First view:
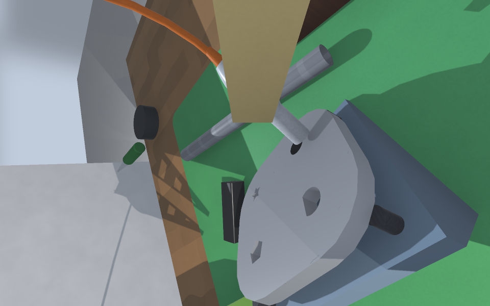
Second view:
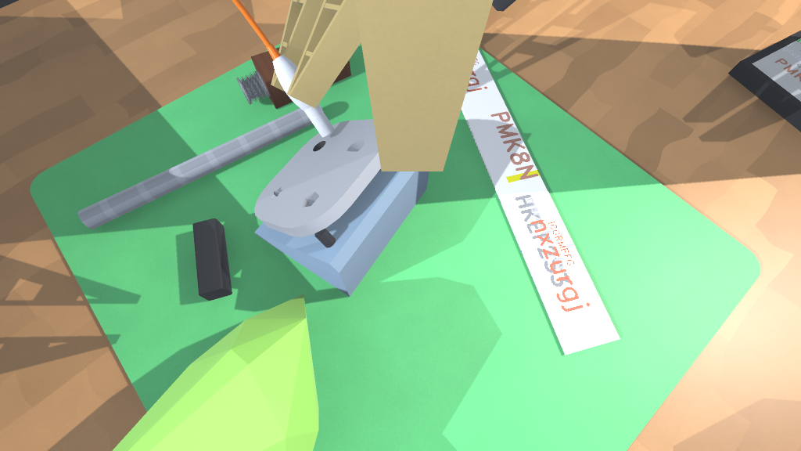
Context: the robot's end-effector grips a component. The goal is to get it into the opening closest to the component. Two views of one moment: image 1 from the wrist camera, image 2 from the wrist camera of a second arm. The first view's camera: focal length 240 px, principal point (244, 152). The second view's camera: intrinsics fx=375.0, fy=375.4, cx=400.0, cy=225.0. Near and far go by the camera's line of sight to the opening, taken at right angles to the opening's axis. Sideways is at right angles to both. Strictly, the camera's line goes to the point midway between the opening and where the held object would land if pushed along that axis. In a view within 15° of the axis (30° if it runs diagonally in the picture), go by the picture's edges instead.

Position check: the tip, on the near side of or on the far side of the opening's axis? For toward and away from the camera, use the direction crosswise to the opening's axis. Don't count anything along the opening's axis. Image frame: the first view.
near side
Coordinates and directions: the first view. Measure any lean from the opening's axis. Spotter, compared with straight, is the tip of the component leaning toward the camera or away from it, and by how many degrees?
Toward the camera, 7°
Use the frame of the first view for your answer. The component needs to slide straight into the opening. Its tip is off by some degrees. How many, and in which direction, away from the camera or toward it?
7 degrees, toward the camera.
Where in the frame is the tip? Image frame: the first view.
(302, 137)
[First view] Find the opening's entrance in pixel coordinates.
(296, 145)
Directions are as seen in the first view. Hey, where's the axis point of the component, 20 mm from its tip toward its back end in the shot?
(261, 100)
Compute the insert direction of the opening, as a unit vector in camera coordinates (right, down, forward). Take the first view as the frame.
[0.87, 0.41, 0.27]
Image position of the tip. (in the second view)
(328, 133)
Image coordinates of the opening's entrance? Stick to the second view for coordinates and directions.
(319, 146)
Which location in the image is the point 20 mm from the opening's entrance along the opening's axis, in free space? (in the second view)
(292, 112)
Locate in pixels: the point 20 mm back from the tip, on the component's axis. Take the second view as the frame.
(303, 95)
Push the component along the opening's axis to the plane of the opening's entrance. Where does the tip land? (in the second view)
(331, 137)
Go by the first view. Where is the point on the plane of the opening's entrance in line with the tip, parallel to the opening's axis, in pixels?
(307, 140)
